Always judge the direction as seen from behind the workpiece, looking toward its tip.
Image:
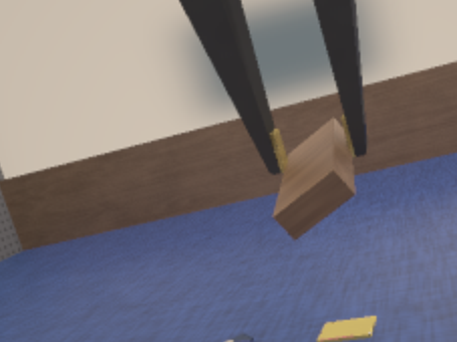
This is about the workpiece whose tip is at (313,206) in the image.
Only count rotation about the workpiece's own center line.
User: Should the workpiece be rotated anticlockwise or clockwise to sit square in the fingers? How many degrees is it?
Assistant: 25 degrees anticlockwise
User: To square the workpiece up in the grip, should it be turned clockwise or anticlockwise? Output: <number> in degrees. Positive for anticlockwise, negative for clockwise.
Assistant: +25
